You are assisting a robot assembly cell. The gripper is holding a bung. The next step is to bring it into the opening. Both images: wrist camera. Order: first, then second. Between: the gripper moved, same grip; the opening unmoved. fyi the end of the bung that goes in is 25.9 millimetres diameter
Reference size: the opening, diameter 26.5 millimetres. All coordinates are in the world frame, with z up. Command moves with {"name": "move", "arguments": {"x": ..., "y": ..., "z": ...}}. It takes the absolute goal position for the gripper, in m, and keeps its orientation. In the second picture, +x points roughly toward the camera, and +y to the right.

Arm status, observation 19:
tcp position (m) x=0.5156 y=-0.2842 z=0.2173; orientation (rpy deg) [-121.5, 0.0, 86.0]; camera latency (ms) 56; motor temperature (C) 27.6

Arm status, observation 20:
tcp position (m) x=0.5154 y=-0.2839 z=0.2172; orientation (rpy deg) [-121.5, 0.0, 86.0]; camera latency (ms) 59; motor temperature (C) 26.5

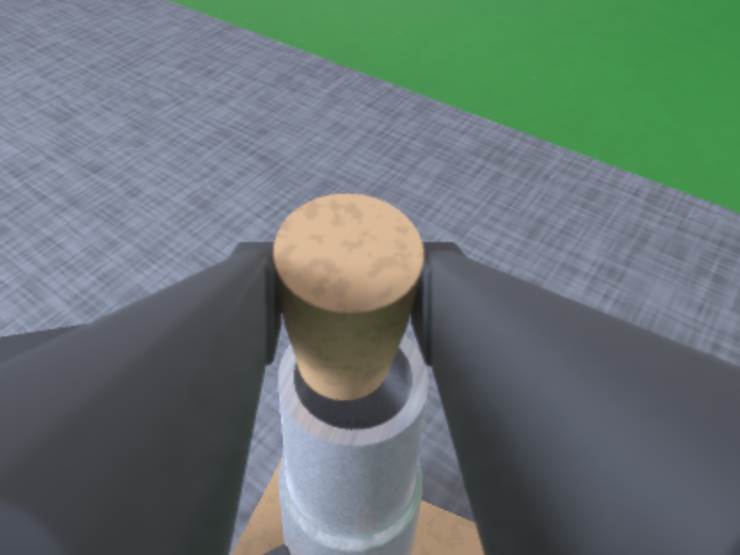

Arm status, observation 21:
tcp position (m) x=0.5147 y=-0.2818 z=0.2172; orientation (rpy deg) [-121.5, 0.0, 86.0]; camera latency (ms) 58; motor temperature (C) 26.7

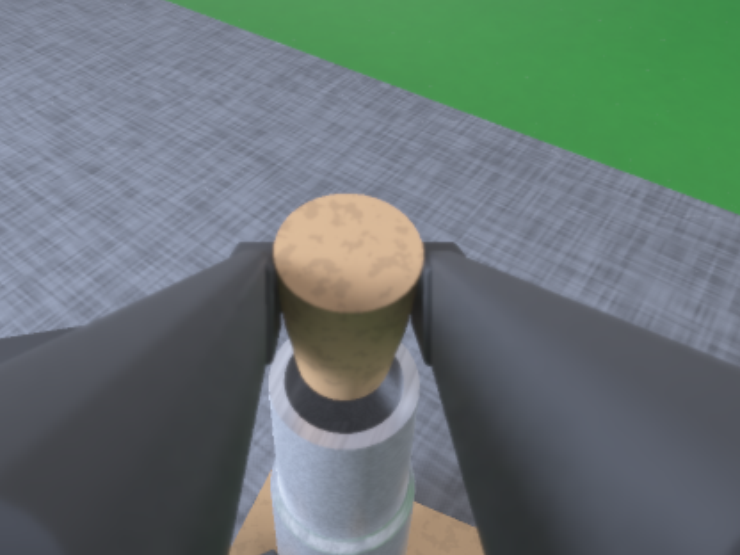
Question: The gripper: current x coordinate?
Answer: 0.5147 m
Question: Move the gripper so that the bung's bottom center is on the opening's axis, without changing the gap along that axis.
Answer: {"name": "move", "arguments": {"x": 0.5187, "y": -0.2820, "z": 0.2172}}
